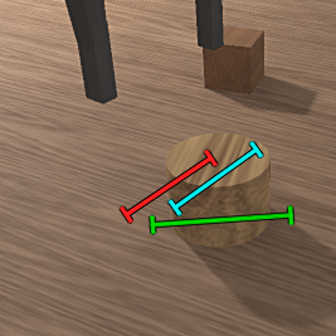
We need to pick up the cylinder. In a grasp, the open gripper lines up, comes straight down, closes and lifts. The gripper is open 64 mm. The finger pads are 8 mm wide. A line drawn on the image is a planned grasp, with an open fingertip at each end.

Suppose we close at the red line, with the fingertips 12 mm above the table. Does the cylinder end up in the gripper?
No.
